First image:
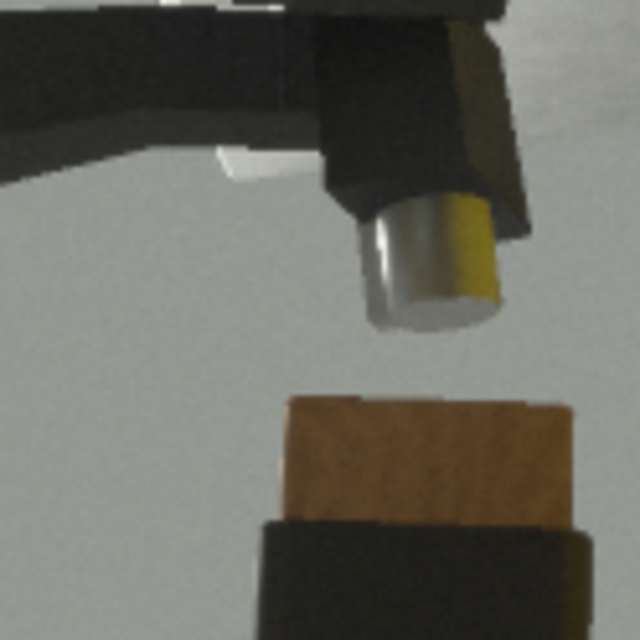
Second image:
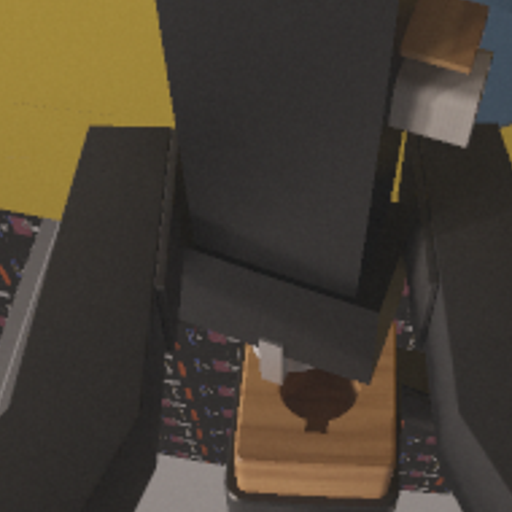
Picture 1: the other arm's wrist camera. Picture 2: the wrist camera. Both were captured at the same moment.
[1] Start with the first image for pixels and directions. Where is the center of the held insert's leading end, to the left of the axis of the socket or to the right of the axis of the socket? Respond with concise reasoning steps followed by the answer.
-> Tip at (445, 315), socket at (429, 429)
Gap along the axis ≈ 9.8 mm
Pushed straight in, it lands at (441, 440)
Its miss has a component of 13.2 px right
Scale that way ≈ 13.38 px/mm
Offset = 13.2 / 13.38 = 1.0 mm
Final answer: Right

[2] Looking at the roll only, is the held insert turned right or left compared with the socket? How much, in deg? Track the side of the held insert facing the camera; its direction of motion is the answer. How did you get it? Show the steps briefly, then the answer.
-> Across its tip, its midline runs from (384, 327) to (507, 303)
Matched to the socket, that would run from (381, 322) to (509, 308)
So it's rolled about 17° left
Final answer: 17° left

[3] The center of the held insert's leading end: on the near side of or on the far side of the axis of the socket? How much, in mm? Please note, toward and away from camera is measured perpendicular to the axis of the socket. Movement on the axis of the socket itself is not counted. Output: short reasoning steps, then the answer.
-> The first image: tip at (445, 315), socket at (429, 429)
The second image: tip at (292, 335), socket at (319, 386)
Let g be the gap along the axis, d the offset away from the first image's camera, and s the offset to the right in the first image
s ≈ 1.0 mm
In the first image it looks 8.7 mm out along the axis: 0.97 g - 0.25 d = 8.7
In the second image it looks -3.2 mm across the axis (right is positive): -1.0 d - 0.01 s = -3.2
Solving: g = 9.8 mm, d = 3.2 mm
Final answer: 3.2 mm to the far side

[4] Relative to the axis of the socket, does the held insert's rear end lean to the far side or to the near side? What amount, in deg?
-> 0°
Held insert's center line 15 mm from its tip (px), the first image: (422, 132)
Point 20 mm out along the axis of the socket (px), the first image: (436, 174)
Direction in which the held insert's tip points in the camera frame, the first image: [0.10, 0.96, -0.27]
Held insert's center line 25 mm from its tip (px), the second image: (294, 223)
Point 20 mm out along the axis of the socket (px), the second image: (325, 293)
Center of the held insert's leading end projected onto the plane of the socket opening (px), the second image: (291, 377)
